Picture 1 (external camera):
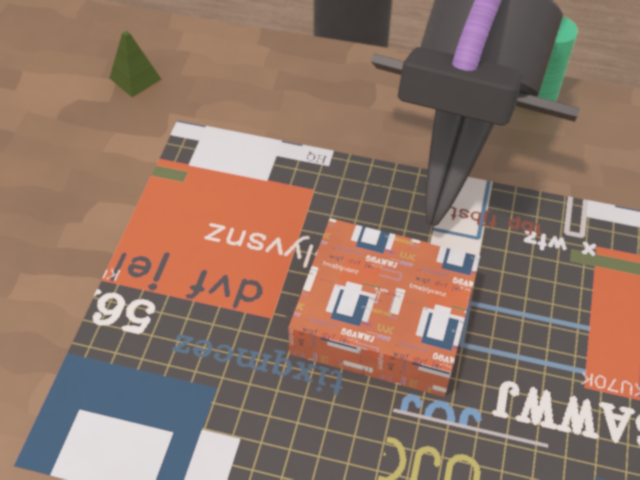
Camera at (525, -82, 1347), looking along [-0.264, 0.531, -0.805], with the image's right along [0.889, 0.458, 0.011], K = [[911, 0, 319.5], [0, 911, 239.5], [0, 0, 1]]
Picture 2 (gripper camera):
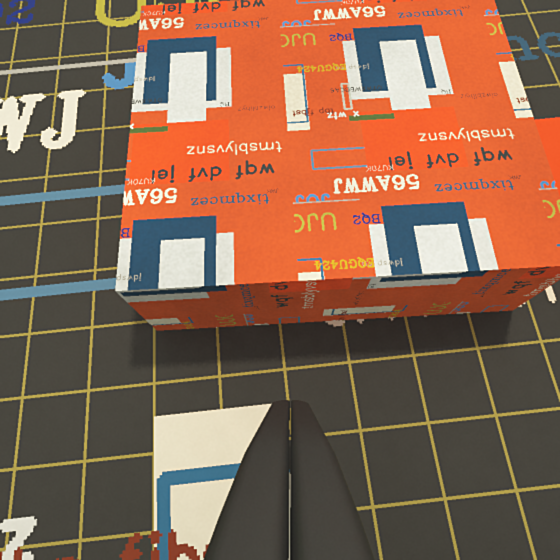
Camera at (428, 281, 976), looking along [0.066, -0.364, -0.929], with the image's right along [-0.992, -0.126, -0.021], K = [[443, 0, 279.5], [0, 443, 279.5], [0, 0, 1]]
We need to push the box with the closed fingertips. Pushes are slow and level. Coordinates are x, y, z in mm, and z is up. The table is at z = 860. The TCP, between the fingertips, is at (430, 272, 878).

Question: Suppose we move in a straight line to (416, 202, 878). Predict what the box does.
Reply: It slides, and turns counterclockwise by about 15° (seen from above).

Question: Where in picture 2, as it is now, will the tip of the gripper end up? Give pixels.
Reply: (371, 147)

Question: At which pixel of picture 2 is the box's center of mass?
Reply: (325, 156)

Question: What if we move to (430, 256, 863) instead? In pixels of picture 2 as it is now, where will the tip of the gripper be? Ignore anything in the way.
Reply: (297, 350)

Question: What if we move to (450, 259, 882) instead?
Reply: (203, 334)

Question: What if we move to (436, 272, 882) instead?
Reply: (258, 403)

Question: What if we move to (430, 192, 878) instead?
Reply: (324, 114)
